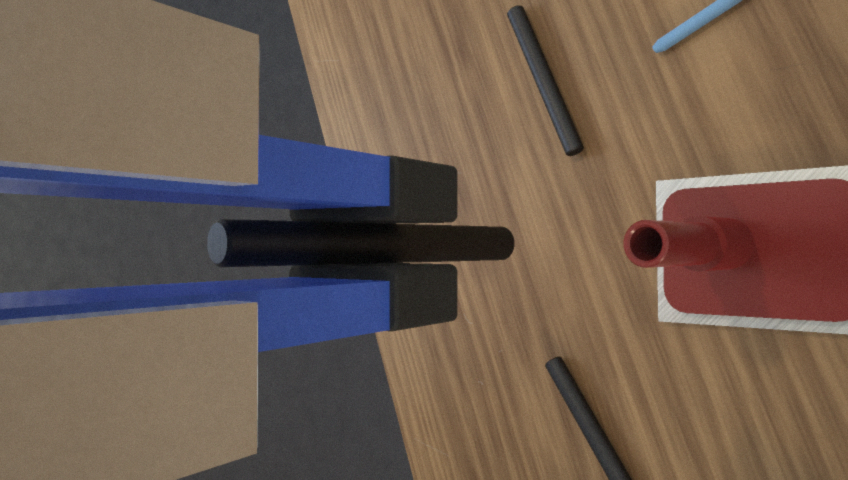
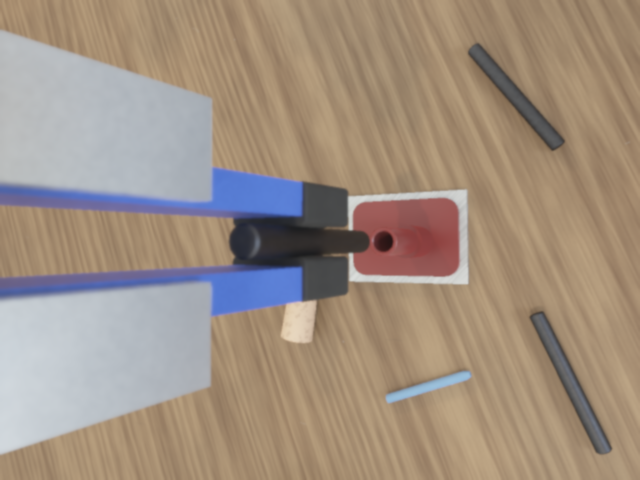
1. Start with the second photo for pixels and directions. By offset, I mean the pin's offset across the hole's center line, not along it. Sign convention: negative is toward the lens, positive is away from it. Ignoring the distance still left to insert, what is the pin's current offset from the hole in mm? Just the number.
-9
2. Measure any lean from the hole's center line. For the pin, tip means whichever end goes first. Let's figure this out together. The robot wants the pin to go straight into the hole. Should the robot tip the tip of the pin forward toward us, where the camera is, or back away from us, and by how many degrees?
Forward toward us, 2 degrees.
